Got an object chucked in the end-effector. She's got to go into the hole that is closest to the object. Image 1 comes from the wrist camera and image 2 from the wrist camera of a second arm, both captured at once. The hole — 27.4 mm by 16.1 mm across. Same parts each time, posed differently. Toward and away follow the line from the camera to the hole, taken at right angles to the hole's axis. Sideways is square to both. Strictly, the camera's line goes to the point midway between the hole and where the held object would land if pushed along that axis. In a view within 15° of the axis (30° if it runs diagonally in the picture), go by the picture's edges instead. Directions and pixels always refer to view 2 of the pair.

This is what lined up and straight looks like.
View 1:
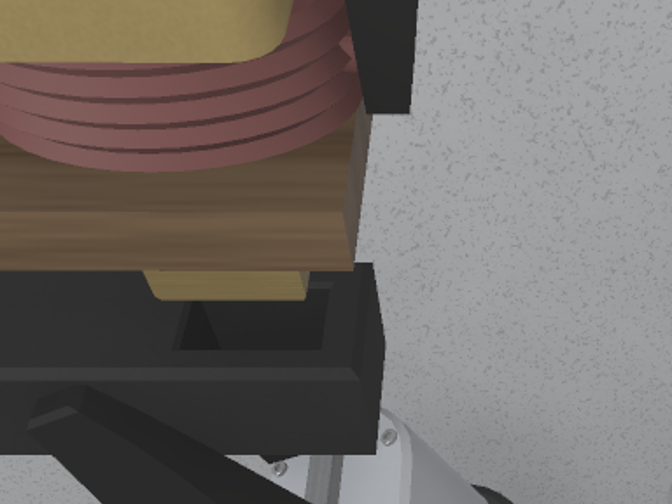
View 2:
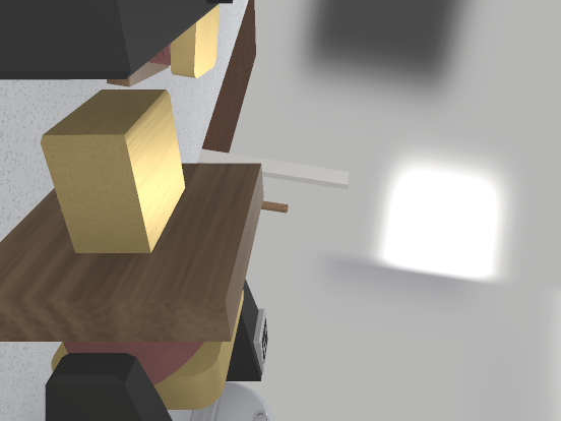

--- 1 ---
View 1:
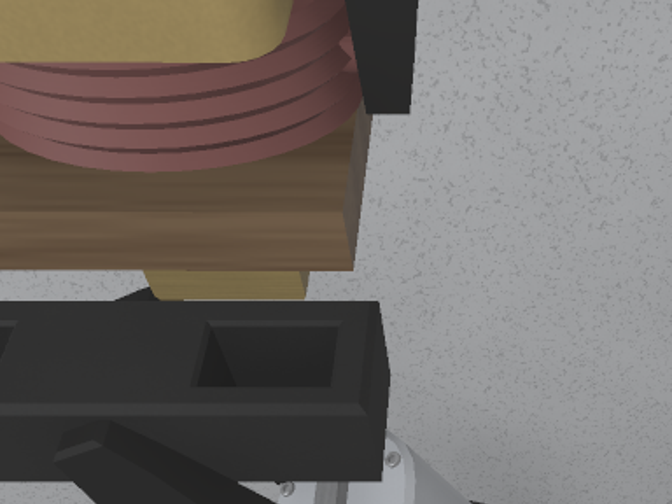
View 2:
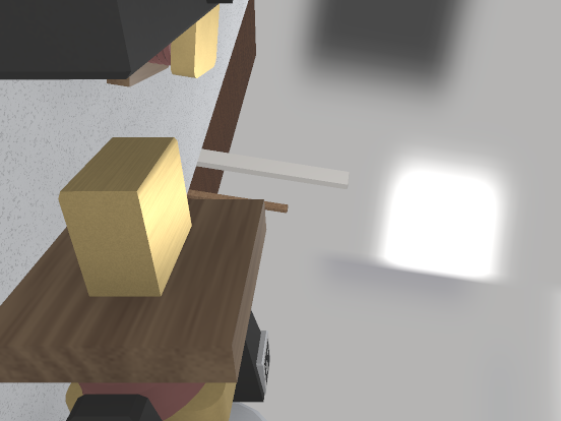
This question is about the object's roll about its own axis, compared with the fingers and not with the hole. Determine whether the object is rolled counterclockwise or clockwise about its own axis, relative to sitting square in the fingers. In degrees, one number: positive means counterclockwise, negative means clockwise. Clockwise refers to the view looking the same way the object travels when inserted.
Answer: 0
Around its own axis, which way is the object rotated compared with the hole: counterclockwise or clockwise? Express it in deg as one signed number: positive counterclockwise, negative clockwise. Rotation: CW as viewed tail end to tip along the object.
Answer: 0
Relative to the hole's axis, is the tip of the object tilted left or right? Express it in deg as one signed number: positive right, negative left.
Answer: 0
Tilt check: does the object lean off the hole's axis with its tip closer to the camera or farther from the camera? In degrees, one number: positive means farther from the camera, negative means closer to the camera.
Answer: 0
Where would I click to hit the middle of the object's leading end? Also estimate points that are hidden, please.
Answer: (123, 161)
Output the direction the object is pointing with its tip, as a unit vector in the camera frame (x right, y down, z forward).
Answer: [0.00, -0.88, -0.48]

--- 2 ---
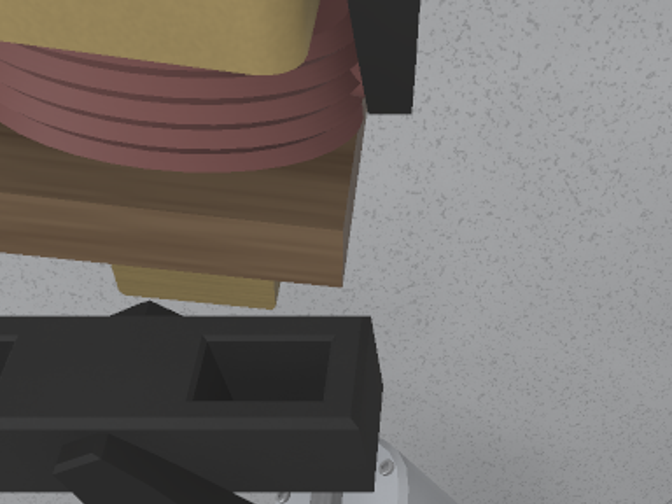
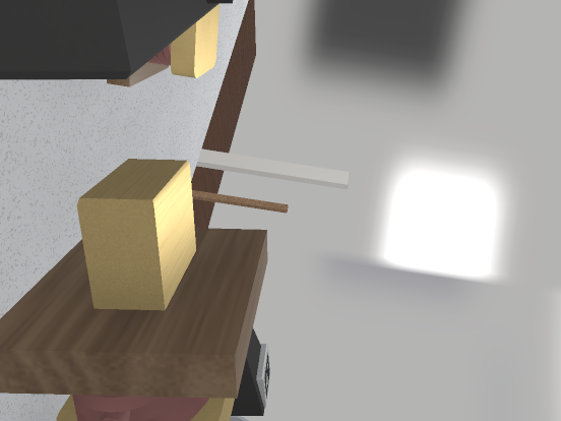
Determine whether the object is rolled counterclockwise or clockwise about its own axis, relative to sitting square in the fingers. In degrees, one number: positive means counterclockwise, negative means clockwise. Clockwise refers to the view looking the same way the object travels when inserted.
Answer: 0
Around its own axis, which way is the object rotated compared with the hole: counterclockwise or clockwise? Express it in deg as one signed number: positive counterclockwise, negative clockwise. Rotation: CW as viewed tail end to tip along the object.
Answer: 0
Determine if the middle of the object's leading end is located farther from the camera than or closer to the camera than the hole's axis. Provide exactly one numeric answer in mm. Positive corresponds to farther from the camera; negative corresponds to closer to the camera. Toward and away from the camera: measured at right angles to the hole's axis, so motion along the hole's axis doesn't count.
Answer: +2.3
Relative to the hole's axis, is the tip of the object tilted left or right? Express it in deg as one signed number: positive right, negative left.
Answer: +5
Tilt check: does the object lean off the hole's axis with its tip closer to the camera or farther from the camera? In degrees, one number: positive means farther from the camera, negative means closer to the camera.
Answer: +7
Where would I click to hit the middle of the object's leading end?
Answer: (139, 177)
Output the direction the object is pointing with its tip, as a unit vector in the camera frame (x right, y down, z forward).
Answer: [0.03, -0.94, -0.35]

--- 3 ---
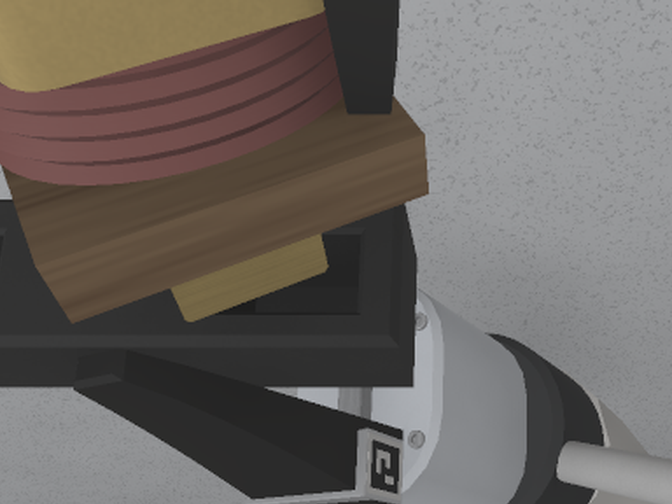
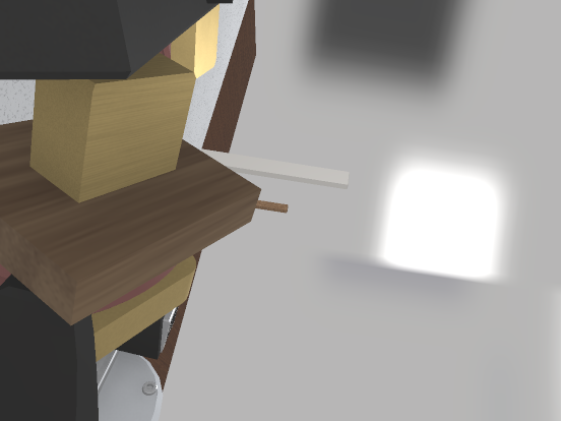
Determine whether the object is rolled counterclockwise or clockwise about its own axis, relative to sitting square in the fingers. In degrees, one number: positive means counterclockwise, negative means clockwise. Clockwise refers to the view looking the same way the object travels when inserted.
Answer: +29
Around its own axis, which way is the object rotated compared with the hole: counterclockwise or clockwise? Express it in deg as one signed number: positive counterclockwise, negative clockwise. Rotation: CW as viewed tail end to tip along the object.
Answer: +29
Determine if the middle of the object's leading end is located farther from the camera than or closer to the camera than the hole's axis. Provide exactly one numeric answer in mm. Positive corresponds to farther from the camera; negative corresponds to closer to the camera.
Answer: +4.9
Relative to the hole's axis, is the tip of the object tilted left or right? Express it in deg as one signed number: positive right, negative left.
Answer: +18
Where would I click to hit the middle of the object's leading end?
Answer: (124, 62)
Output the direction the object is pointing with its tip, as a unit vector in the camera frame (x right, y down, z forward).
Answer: [0.33, -0.83, -0.44]
